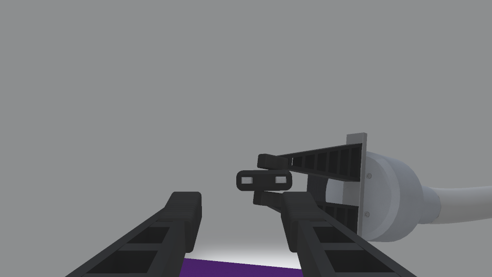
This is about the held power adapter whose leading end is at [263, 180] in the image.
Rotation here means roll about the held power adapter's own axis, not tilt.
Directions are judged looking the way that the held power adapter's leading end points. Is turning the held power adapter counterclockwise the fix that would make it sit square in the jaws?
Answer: Yes

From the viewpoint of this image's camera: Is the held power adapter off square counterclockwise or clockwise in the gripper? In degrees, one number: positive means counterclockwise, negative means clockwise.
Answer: 8

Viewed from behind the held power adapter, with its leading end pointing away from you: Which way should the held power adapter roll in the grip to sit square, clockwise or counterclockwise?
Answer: Counterclockwise
